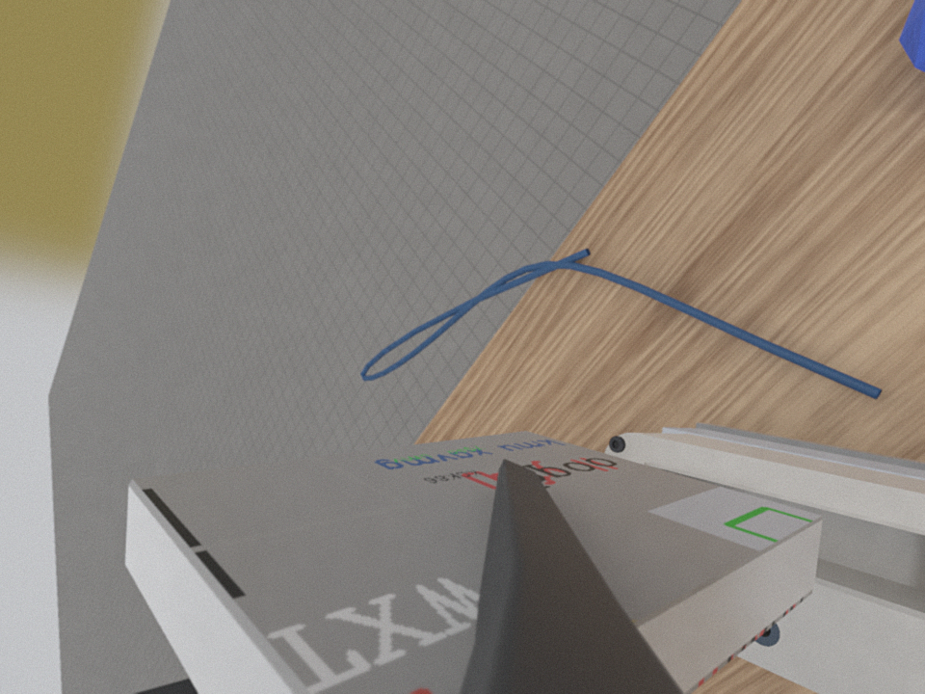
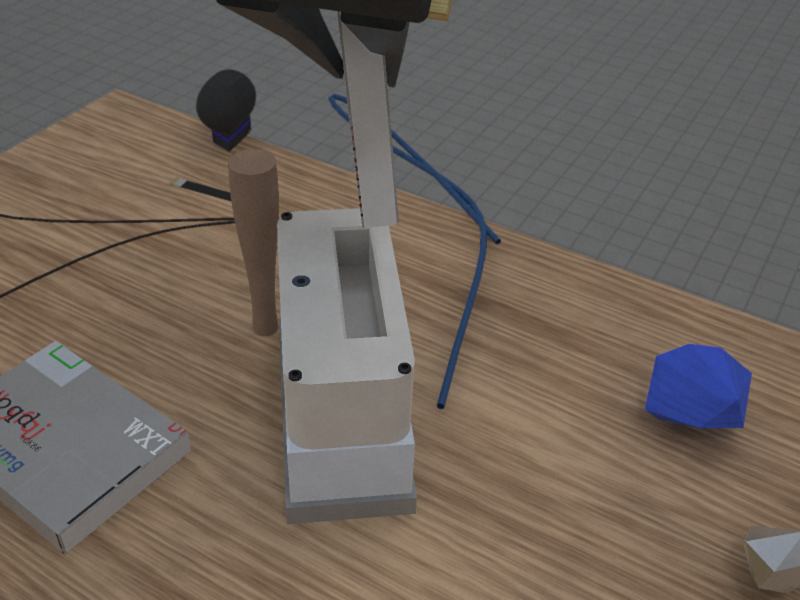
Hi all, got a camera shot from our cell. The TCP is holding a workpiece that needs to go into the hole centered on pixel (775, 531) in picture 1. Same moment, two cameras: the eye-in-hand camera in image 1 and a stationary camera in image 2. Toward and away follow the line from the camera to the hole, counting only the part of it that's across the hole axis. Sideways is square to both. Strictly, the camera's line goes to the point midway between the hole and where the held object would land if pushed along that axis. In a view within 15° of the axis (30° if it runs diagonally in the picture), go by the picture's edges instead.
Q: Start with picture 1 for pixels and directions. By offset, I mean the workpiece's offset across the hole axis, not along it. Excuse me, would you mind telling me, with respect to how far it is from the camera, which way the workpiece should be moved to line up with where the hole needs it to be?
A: Nearer the camera
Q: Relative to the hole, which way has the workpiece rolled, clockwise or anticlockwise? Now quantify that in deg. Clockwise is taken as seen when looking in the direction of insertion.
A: Clockwise, 1°
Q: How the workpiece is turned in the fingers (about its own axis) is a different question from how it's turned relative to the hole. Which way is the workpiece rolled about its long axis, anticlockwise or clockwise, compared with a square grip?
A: Anticlockwise
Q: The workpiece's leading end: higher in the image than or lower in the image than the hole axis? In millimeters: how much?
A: Higher, 17.2 mm
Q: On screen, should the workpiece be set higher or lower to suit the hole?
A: lower
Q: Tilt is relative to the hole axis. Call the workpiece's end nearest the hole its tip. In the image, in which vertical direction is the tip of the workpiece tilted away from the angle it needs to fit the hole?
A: Up
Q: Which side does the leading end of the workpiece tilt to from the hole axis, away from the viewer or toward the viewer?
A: Toward
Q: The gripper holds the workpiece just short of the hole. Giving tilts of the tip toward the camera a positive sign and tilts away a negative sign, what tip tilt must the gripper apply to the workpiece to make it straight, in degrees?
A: -4°
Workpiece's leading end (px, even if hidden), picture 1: (641, 495)
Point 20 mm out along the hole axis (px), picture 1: (751, 539)
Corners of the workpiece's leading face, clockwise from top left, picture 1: (528, 433), (820, 517), (811, 588), (523, 480)
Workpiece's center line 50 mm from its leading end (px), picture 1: (515, 532)
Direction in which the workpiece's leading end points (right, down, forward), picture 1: [0.74, 0.02, 0.67]
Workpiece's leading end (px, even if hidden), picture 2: (373, 177)
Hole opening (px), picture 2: (358, 278)
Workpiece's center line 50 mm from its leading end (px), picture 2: (364, 86)
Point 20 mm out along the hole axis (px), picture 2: (359, 247)
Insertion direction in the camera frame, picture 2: [-0.03, 0.76, 0.65]
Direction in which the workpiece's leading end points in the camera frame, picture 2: [0.07, 0.77, 0.63]
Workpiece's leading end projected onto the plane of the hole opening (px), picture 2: (372, 253)
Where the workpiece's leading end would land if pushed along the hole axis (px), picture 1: (713, 485)
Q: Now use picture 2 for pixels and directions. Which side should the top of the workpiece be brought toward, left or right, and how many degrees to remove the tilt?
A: Right, 6°
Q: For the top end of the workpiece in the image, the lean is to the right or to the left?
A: left
